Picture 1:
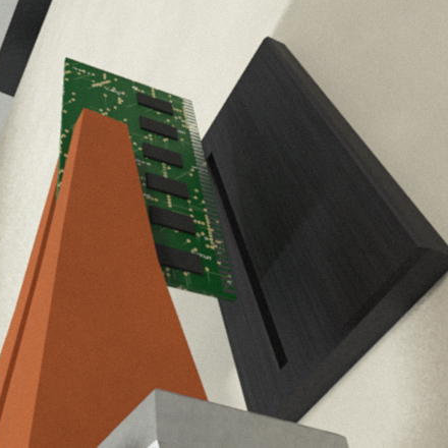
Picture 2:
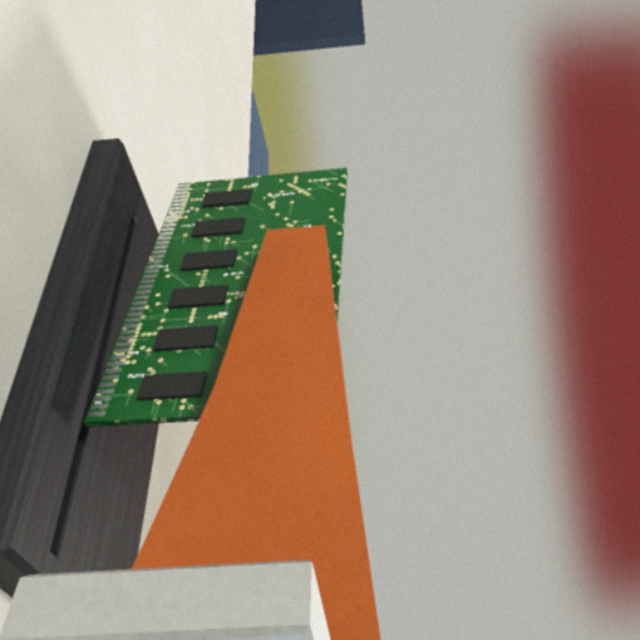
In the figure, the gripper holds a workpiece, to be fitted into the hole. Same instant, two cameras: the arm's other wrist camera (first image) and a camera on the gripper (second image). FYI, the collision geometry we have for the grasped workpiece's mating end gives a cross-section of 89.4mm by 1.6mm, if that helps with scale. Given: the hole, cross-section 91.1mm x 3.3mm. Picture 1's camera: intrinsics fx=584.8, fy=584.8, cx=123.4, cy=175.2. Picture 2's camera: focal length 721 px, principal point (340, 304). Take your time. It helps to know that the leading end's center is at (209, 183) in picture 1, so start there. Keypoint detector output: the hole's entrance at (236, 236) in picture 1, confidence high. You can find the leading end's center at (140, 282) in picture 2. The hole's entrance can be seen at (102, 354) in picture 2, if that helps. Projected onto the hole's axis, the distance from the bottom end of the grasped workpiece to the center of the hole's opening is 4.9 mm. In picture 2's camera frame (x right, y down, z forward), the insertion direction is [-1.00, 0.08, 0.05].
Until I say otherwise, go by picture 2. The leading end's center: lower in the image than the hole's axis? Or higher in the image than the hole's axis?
higher
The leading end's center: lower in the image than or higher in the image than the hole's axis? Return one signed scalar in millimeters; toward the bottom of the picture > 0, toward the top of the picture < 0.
-16.2
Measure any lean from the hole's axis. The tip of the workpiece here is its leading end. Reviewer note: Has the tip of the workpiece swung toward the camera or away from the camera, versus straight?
The tip has swung 4° away from the camera.
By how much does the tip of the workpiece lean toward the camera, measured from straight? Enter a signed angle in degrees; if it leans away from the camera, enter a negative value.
-4°
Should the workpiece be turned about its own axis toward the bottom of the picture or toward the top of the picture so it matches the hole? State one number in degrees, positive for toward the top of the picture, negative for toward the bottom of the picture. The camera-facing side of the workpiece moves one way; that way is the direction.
-8
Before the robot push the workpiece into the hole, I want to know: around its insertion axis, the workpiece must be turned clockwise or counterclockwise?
Counterclockwise
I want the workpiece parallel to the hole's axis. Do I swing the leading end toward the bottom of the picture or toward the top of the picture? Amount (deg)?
0°
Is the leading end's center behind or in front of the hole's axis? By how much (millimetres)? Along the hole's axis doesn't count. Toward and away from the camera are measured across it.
behind, 15.7 mm
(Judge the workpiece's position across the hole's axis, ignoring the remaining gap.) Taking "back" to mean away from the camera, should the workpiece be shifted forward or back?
forward
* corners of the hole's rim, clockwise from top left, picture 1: (210, 151), (285, 358), (277, 367), (206, 159)
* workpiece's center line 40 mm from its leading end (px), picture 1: (91, 147)
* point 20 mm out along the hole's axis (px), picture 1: (175, 214)
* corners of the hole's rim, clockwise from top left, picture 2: (132, 215), (136, 224), (59, 553), (52, 546)
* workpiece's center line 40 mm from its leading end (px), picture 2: (300, 270)
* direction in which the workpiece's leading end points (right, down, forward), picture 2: [-0.99, 0.07, 0.12]
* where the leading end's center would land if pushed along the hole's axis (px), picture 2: (121, 284)
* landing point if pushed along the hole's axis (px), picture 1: (223, 189)
